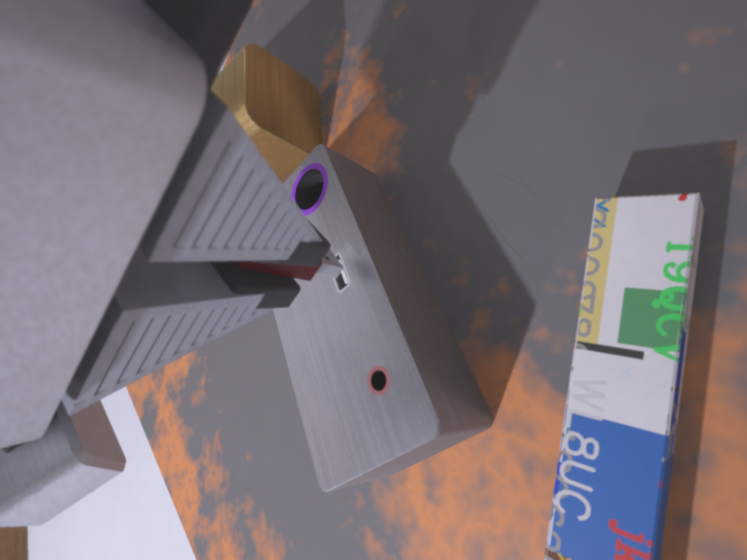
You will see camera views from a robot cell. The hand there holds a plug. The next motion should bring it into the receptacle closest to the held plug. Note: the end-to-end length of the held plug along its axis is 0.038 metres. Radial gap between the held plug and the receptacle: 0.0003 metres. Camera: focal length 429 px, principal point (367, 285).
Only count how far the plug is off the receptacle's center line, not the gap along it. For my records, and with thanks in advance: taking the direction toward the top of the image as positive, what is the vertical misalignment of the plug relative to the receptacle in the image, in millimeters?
+2.9 mm
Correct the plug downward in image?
Yes
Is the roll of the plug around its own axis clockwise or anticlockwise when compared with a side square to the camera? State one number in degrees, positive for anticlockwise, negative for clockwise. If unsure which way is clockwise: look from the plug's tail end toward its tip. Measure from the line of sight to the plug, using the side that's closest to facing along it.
-29.2
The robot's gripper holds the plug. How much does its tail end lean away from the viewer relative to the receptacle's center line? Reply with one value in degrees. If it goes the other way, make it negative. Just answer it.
-1.5
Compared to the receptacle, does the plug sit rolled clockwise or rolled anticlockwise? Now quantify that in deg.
Anticlockwise, 14.8°
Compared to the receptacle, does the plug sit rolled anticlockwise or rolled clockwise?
Anticlockwise
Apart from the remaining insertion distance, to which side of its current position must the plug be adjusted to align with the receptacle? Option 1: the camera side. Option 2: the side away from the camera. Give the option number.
2
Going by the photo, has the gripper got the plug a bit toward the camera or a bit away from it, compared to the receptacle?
A bit toward the camera, 2.9 mm.
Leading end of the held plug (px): (332, 261)
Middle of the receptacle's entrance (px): (339, 272)
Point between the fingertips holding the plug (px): (290, 256)
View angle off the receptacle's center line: 46.7°
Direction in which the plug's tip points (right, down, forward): [0.64, 0.14, 0.75]
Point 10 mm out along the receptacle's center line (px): (317, 266)
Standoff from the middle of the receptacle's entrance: 7.0 mm
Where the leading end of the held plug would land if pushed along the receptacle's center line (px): (346, 266)
